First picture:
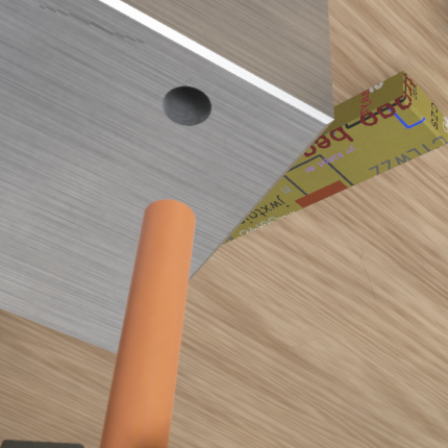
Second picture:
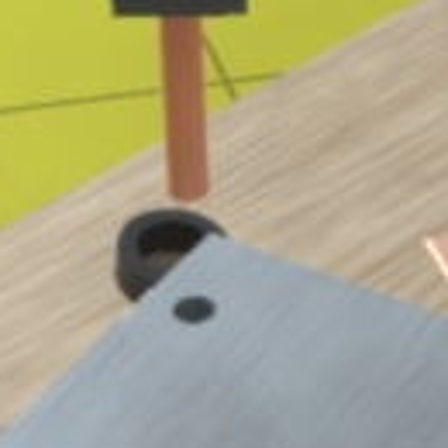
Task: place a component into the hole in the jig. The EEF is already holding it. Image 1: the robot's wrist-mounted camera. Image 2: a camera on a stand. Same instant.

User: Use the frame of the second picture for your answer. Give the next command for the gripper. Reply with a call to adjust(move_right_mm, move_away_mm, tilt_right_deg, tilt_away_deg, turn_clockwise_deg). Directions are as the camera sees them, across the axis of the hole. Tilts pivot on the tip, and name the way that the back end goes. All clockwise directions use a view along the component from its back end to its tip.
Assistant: adjust(0.0, 0.0, 0, 0, 0)
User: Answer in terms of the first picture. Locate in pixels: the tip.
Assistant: [169, 218]
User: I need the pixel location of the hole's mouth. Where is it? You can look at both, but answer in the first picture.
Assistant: [186, 106]
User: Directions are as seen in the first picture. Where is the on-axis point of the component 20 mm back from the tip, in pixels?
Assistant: [148, 352]
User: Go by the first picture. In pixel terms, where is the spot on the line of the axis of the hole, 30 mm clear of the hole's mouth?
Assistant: [162, 262]
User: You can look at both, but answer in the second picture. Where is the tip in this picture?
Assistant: [188, 190]
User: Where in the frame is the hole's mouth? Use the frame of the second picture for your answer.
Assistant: [194, 309]
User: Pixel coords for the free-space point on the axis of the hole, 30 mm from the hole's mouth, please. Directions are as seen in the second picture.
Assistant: [186, 150]
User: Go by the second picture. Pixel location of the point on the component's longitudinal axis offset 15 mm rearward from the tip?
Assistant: [183, 105]
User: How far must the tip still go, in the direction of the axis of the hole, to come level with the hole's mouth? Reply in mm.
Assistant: 23 mm
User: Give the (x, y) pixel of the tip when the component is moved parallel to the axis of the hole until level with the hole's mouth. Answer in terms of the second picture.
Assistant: [194, 309]
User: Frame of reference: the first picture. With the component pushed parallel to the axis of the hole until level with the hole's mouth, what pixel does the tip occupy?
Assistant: [186, 106]
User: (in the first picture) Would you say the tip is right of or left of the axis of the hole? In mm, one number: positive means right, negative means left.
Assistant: 0
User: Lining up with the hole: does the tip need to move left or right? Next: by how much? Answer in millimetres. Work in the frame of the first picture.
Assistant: 0 mm
